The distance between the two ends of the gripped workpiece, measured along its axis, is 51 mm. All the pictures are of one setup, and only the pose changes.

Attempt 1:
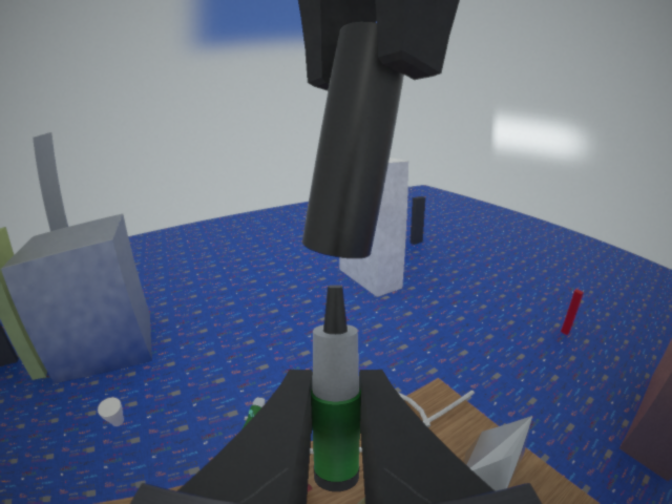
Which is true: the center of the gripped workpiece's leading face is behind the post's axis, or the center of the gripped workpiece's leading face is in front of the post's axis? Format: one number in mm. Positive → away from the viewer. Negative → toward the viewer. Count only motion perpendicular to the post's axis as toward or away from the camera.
0

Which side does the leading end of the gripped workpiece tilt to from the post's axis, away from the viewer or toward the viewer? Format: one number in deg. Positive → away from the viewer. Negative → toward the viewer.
9

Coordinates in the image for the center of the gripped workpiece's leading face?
(336, 248)

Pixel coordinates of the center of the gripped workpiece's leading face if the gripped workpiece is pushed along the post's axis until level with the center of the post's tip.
(336, 286)

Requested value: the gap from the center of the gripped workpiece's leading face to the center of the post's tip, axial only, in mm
9

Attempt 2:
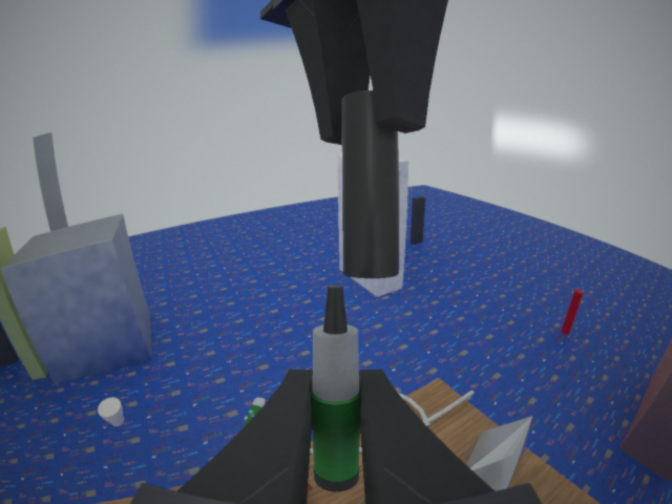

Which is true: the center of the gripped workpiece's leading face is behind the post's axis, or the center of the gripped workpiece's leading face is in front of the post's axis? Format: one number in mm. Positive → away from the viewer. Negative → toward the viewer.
17

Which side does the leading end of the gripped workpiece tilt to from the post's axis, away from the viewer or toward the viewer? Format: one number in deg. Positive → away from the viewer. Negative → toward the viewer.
0

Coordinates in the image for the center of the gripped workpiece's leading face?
(370, 273)

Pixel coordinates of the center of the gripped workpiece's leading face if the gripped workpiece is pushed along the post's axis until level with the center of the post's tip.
(370, 274)

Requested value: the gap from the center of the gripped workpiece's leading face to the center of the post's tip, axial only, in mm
0

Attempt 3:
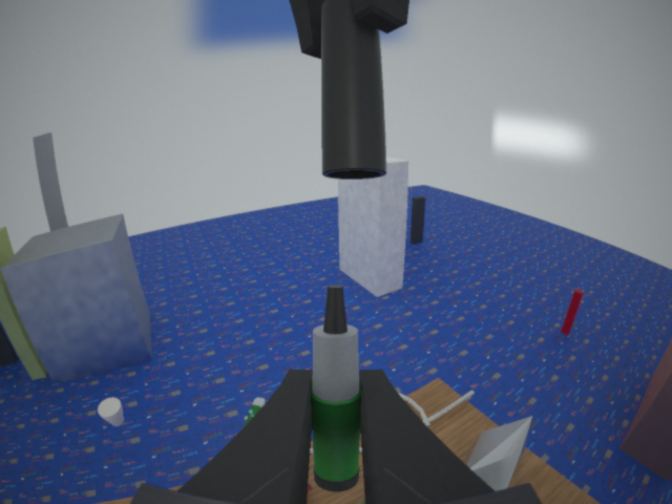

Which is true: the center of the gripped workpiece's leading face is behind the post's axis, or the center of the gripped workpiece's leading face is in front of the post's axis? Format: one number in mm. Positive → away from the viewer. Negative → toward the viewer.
6

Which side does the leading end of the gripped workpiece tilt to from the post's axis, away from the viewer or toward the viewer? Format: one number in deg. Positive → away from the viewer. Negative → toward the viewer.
-1

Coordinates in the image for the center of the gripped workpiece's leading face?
(354, 174)

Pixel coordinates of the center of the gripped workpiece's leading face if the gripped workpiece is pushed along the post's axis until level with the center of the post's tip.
(354, 281)

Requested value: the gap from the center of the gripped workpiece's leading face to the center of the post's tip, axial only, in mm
27

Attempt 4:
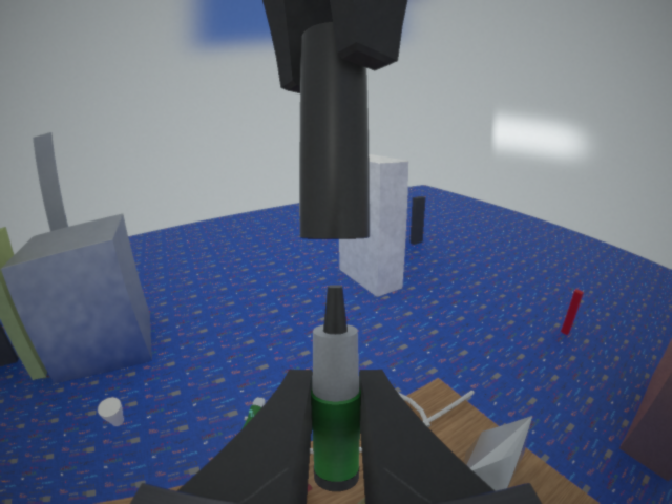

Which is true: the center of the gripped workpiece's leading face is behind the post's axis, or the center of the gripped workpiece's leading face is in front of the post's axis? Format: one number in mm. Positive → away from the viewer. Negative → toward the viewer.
0

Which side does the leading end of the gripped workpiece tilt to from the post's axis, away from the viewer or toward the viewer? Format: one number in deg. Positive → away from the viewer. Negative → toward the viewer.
0

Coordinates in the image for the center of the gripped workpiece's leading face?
(334, 237)

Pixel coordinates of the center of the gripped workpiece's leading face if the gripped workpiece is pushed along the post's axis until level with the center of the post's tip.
(335, 286)

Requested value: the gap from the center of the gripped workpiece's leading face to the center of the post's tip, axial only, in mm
12

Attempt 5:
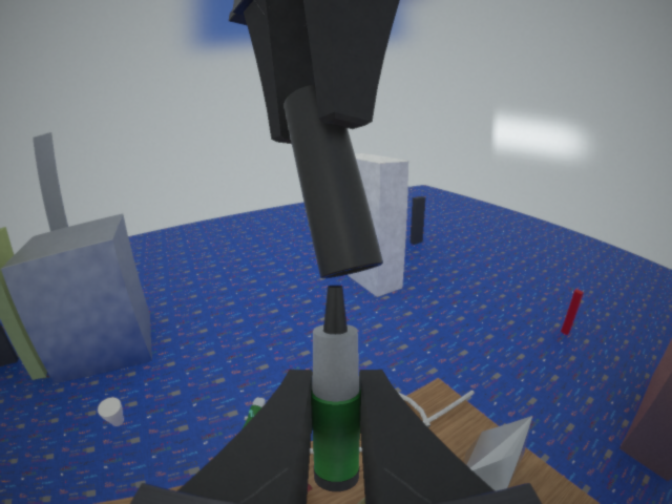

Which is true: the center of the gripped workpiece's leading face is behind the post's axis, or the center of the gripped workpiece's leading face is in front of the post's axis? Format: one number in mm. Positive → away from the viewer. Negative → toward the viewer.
5

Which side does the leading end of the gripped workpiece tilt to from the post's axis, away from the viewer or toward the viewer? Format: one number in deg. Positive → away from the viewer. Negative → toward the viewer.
-14

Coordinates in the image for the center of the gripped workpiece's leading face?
(352, 271)

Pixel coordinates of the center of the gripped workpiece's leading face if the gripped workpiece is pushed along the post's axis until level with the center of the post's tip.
(352, 282)

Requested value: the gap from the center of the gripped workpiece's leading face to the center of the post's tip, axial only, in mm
3

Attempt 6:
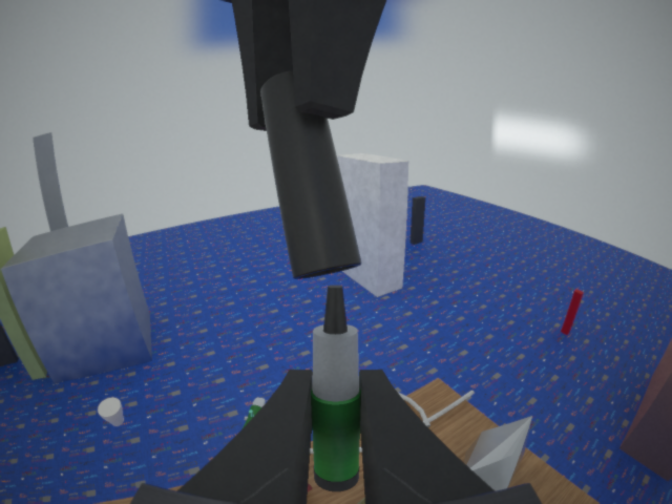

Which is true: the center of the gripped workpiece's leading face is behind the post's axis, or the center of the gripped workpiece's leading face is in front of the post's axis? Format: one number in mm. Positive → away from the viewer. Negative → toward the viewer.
-1

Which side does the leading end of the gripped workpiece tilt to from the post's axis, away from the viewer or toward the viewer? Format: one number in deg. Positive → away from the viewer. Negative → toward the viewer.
-13

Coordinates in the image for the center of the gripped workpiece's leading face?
(327, 272)

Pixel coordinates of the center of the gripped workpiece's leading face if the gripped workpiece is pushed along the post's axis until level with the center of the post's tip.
(327, 287)

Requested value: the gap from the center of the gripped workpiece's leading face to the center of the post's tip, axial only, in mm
4

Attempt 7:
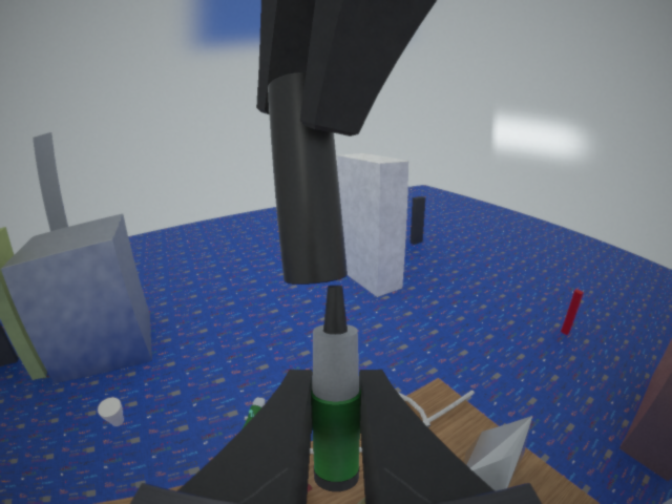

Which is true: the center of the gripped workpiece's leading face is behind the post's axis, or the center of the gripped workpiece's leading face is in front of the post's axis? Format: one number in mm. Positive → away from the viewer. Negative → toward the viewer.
6

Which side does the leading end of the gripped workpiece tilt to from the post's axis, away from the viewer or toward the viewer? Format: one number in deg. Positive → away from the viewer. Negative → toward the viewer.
-1

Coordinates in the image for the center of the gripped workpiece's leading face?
(315, 278)

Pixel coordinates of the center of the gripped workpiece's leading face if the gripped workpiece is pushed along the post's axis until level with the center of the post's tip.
(315, 281)

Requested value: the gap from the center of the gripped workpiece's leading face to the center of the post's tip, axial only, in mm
1

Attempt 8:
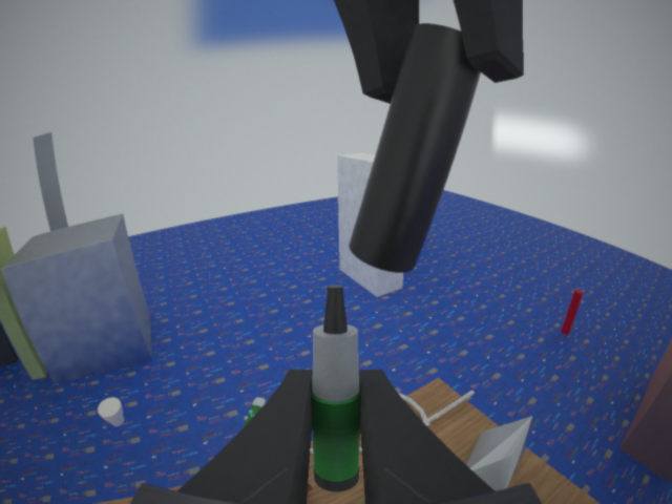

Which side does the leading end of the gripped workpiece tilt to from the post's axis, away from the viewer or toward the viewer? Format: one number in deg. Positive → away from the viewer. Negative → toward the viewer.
18

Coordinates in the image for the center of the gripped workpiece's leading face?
(381, 255)

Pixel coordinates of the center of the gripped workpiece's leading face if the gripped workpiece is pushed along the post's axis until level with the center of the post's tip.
(381, 286)

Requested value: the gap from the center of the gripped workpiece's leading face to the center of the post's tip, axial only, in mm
7
